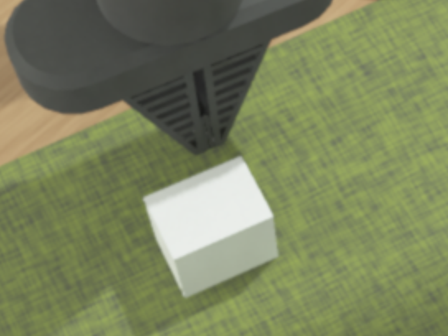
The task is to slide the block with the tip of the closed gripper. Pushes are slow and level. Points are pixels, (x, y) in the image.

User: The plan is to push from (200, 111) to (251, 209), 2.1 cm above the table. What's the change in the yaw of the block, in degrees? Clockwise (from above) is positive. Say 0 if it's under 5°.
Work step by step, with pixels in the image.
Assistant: In the image, it goes mostly down.
The center of mass is at (212, 227).
The push's line passes right of the center of mass.
Pushing down, right of the center of mass, turns it clockwise.
Answer: 33
